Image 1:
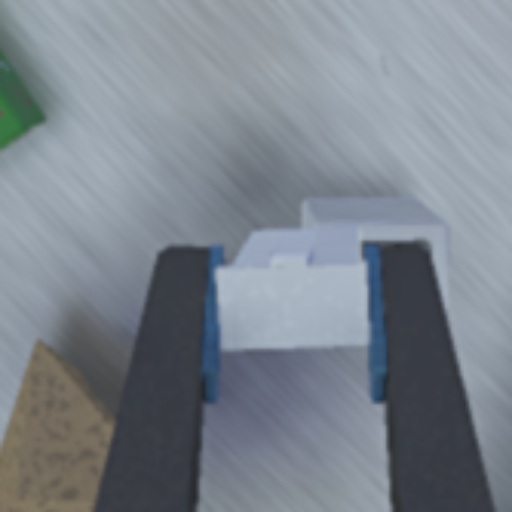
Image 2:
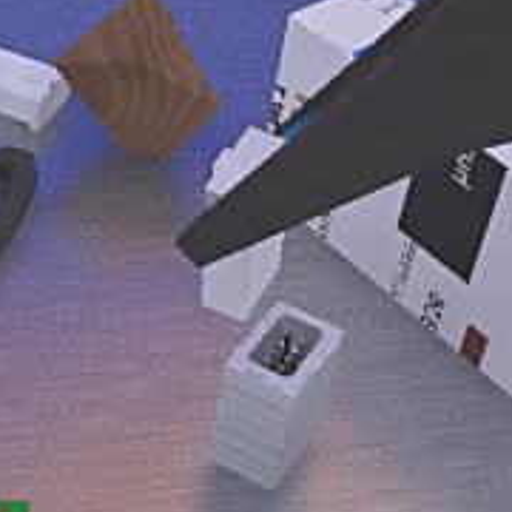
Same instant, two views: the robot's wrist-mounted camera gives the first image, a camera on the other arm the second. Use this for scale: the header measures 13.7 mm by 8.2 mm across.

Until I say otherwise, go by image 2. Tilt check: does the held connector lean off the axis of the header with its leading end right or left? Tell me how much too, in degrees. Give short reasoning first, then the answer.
Leading end at (240, 286)
20 mm back along its center line: (249, 197)
If it were straight, that would be at (258, 189)
The difference has a component of 7.4 px left
At about 6.86 px/mm, that's 7.4 / 6.86 = 1.1 mm
Its back end leans asin(1.1 / 20) = 3° that way, so its leading end points right
Answer: right, 3°

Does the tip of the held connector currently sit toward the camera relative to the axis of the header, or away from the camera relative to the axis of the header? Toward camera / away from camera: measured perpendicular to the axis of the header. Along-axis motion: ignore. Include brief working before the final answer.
Image 2: leading end at (240, 286), header at (286, 345)
Image 1: leading end at (306, 259), header at (382, 269)
Let g be the gap along the axis, d the offset away from image 2's camera, and s the offset to the right in image 2
s ≈ -9.3 mm
In image 2 it looks 7.4 mm out along the axis: 0.71 g + 0.7 d + 0.02 s = 7.4
In image 1 it looks -6.8 mm across the axis (right is positive): 0.97 d - 0.24 s = -6.8
Solving: g = 19.9 mm, d = -9.3 mm
Answer: toward

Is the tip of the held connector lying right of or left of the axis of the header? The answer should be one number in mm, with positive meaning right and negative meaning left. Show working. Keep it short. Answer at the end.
Leading end at (240, 286), header at (286, 345)
Gap along the axis ≈ 19.9 mm
Pushed straight in, it lands at (223, 372)
Its miss has a component of 56.1 px left
Scale that way ≈ 6.06 px/mm
Offset = 56.1 / 6.06 = 9.3 mm
Answer: -9.3

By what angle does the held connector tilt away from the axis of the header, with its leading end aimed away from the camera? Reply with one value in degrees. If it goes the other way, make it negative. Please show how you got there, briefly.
Leading end at (240, 286)
20 mm back along its center line: (249, 197)
If it were straight, that would be at (258, 189)
The difference has a component of 9.4 px toward the camera
At about 4.36 px/mm, that's 9.4 / 4.36 = 2.2 mm
Its back end leans asin(2.2 / 20) = 6° that way, so its leading end points away from the camera
Answer: 6
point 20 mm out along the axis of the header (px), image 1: (404, 302)
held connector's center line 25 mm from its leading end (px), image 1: (293, 304)
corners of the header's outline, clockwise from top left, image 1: (332, 241), (431, 239), (431, 297), (332, 300)
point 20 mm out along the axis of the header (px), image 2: (306, 258)
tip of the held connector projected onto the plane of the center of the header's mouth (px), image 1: (296, 231)

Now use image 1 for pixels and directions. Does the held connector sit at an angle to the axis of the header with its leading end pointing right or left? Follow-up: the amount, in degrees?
right, 7°

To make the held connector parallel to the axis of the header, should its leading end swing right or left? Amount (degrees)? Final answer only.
left, 7°

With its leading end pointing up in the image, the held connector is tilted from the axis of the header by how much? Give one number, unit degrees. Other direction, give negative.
-1
